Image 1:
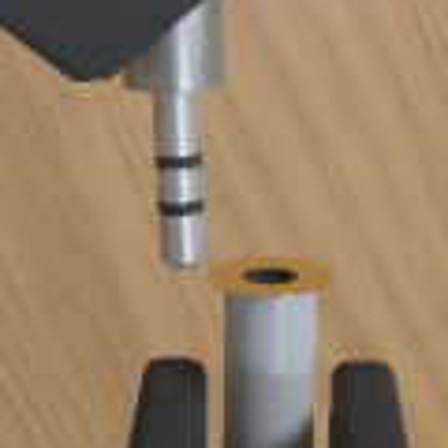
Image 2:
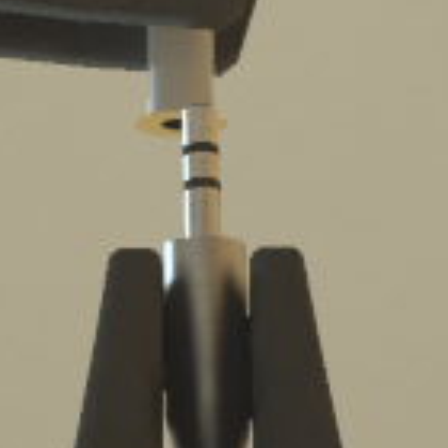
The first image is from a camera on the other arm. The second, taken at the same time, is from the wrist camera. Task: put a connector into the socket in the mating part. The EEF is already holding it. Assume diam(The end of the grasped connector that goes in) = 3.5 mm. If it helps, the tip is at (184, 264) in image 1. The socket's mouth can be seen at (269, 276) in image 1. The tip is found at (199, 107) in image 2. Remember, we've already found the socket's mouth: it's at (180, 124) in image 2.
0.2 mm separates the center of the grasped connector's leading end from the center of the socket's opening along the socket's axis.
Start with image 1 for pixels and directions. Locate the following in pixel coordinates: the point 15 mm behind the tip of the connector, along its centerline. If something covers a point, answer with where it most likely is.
(173, 69)
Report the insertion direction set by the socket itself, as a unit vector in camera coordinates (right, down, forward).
[-0.01, 0.99, 0.11]
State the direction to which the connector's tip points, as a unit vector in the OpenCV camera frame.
[0.05, 1.00, 0.09]
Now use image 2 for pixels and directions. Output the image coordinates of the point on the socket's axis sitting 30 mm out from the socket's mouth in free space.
(181, 433)
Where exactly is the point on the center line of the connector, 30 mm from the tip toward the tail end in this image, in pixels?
(209, 425)
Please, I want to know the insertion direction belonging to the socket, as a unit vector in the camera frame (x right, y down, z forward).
[-0.01, -0.90, 0.44]
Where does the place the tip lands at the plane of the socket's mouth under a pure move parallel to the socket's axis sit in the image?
(199, 104)
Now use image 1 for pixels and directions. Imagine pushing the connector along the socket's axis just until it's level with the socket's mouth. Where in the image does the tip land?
(183, 267)
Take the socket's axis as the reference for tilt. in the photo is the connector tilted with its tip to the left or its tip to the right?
right
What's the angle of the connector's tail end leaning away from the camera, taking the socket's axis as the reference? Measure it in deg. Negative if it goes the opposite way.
1.3
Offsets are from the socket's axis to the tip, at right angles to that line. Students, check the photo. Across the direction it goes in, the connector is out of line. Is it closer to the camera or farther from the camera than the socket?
Farther
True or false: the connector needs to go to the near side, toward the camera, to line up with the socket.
True
